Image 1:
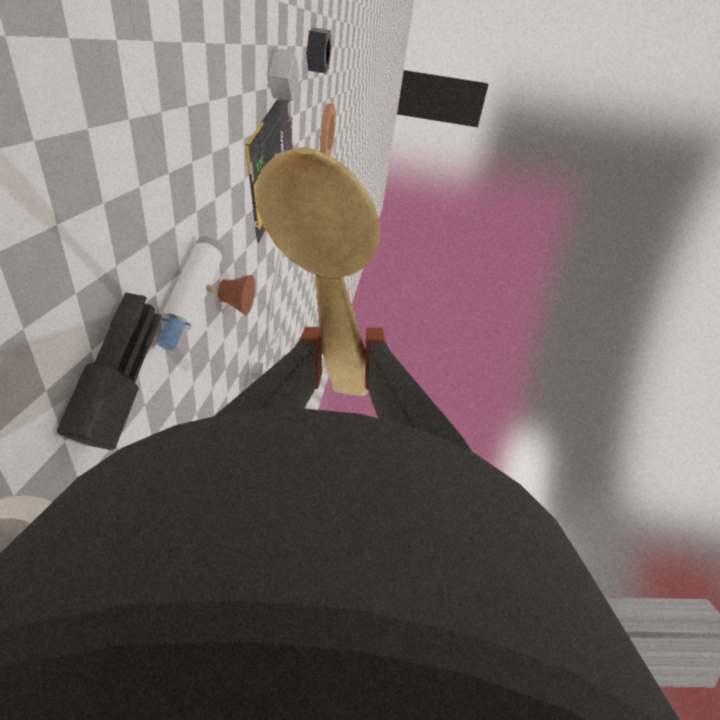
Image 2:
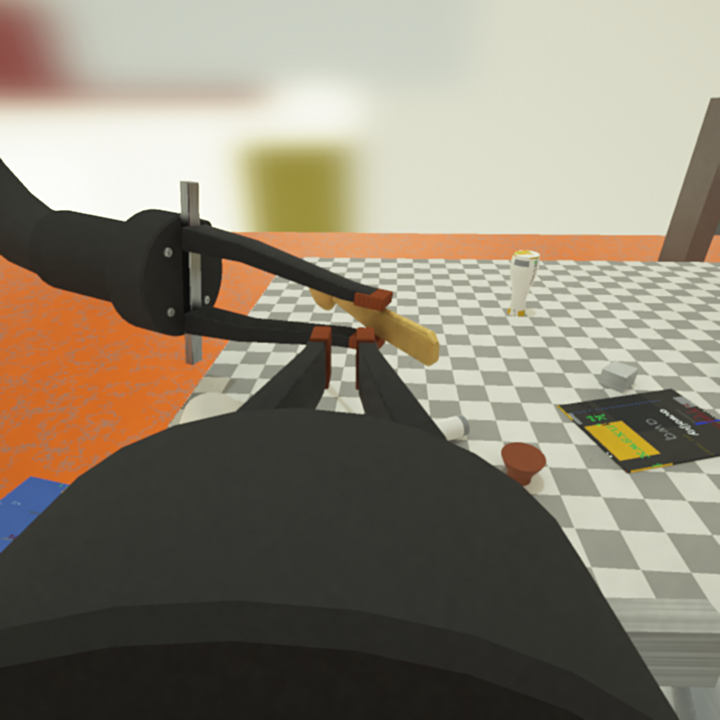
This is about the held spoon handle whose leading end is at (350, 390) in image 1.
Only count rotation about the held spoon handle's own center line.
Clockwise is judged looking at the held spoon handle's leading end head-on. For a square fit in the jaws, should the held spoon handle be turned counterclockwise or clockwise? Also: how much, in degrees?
8.8° clockwise
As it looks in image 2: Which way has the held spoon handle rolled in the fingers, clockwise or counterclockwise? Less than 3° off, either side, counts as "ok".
Counterclockwise
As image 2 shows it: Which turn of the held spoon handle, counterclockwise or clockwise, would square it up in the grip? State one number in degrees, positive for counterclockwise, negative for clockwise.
-8.8
